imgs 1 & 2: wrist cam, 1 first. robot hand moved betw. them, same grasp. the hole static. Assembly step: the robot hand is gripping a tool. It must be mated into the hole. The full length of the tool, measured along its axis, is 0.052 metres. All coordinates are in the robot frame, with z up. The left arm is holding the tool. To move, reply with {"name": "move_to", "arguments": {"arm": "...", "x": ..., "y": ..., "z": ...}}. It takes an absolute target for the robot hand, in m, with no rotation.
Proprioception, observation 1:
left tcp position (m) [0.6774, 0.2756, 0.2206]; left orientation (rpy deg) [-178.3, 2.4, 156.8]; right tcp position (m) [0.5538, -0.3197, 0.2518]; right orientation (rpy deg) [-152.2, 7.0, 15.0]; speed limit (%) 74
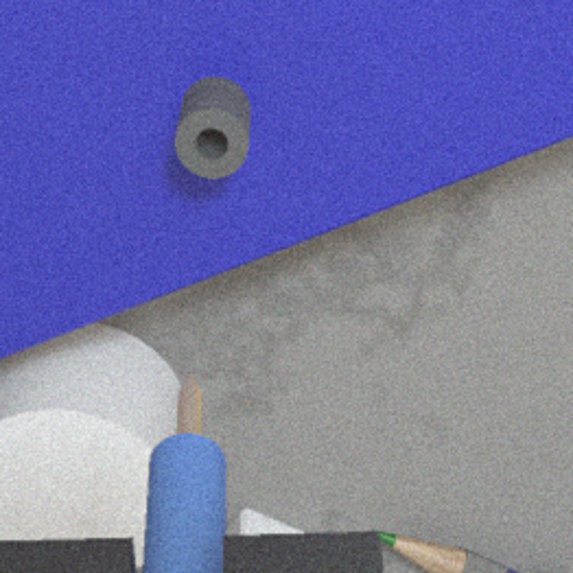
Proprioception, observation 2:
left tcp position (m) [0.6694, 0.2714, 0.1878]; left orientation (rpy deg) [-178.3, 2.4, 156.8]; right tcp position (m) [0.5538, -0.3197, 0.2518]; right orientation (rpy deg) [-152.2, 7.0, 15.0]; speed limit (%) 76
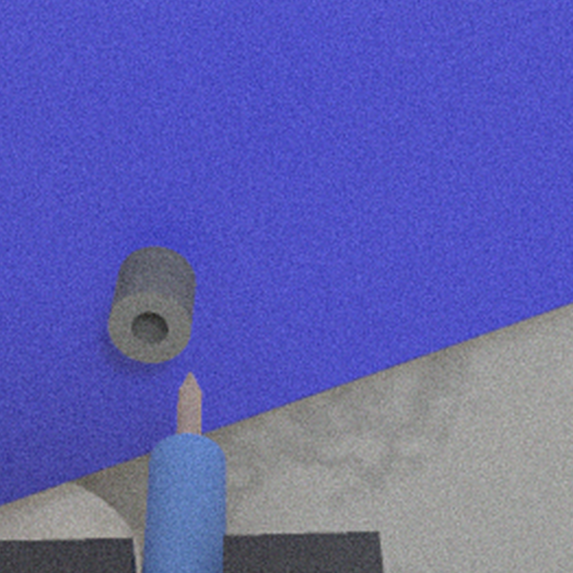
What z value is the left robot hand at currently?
0.1878 m
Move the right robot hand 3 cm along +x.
{"name": "move_to", "arguments": {"arm": "right", "x": 0.5838, "y": -0.3197, "z": 0.2518}}
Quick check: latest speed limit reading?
76%
